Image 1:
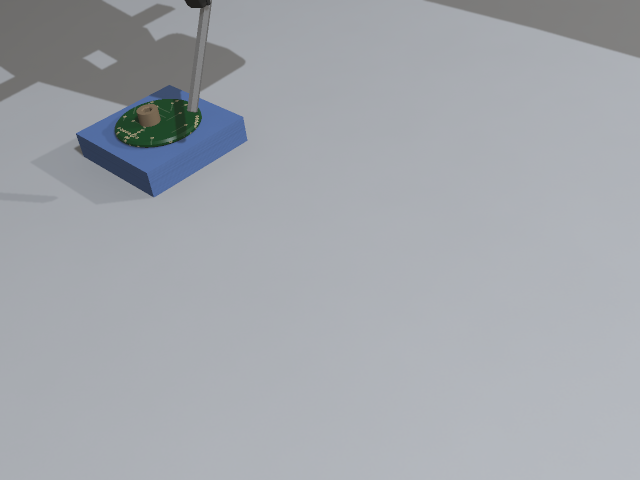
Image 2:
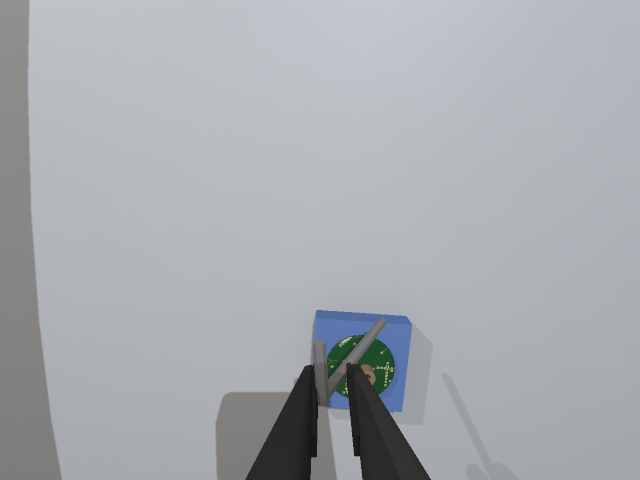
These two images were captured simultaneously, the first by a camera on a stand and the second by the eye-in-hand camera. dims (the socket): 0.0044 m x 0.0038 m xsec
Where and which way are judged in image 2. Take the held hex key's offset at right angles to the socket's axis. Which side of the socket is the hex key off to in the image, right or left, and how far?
Right, 16 mm

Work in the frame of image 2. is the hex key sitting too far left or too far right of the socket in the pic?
too far right

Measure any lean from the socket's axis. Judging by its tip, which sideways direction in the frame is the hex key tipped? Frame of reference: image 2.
Right

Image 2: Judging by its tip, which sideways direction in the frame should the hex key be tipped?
Left

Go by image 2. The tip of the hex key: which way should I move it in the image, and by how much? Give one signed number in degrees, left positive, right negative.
30°

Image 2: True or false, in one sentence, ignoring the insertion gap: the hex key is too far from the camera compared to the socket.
False, it is not too far from the camera.

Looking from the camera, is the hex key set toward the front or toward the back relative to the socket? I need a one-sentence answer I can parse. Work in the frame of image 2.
It is set toward the front.
